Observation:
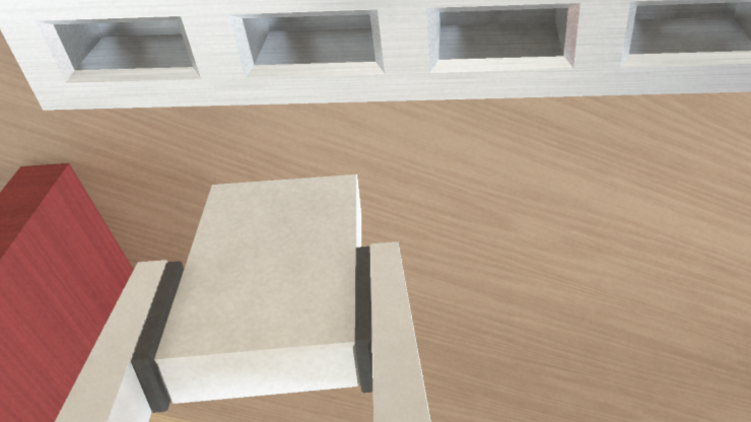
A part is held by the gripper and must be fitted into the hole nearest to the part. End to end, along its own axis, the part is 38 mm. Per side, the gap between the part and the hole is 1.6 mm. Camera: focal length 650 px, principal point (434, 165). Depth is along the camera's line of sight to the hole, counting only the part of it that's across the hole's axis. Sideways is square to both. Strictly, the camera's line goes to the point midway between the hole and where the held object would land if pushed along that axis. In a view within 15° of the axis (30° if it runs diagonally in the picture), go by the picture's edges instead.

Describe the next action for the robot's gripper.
Swing the part's rear end 4° left and 9° to the far side, pivoting on its tip. Shift the part 5.1 mm left and 5.0 mm to the near side. Then slide it straight in.
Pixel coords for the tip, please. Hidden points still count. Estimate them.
(288, 197)
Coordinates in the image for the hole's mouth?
(308, 45)
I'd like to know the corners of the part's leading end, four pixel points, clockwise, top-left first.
(215, 185), (354, 175), (358, 209), (224, 219)
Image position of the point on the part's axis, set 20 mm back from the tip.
(276, 277)
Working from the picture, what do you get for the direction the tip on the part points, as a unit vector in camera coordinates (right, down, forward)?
[-0.10, -0.55, 0.83]
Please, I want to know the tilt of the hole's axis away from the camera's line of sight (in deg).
32°
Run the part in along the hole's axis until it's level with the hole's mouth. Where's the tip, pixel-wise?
(325, 71)
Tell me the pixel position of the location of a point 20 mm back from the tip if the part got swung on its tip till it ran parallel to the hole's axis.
(262, 288)
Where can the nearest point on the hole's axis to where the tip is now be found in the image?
(265, 168)
